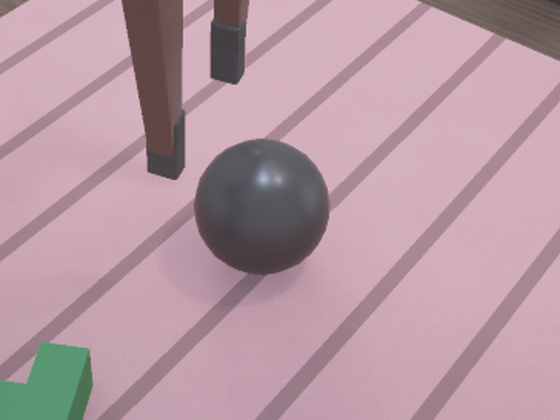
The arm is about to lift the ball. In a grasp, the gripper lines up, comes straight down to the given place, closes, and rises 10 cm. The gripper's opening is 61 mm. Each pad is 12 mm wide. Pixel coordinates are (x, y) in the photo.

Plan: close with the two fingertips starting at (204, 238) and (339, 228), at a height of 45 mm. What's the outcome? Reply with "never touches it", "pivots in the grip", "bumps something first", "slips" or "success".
slips
